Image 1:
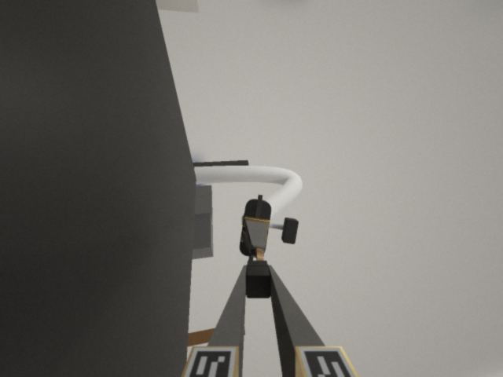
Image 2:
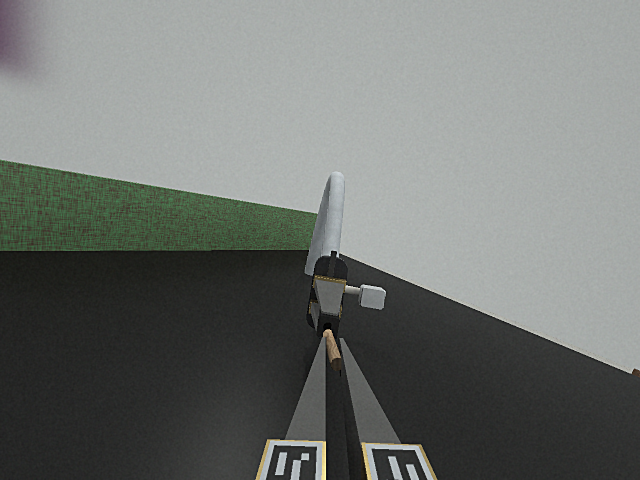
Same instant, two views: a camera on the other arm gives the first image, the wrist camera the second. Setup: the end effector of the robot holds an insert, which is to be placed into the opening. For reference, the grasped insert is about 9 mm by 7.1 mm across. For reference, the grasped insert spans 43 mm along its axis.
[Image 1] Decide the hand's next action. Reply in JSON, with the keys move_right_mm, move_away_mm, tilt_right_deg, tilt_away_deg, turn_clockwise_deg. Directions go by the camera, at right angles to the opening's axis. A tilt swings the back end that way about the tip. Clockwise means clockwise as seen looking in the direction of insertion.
{"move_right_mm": -4.1, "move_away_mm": -1.3, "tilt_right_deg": 0, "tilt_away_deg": 8, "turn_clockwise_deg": 9}

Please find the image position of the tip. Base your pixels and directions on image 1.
(260, 260)

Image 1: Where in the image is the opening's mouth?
(257, 270)

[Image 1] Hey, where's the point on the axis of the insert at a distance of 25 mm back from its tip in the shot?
(258, 249)

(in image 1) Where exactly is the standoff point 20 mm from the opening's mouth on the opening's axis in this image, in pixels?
(256, 262)

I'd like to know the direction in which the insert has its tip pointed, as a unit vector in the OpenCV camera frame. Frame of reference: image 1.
[0.01, 0.14, -0.99]

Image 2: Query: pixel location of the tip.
(328, 334)

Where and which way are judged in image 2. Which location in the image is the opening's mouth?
(328, 327)

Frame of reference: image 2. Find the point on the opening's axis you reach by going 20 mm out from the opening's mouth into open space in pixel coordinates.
(328, 336)

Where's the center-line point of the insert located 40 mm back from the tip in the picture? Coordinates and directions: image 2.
(336, 361)

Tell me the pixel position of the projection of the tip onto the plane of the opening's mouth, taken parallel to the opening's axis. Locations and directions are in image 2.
(327, 322)

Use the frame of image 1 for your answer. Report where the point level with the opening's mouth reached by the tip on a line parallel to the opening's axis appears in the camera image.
(261, 271)

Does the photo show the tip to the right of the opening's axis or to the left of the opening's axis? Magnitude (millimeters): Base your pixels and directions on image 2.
0 mm

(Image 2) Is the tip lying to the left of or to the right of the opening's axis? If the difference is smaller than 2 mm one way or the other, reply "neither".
neither

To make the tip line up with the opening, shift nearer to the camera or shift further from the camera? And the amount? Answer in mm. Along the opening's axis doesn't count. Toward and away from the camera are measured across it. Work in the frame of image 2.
further, 4 mm
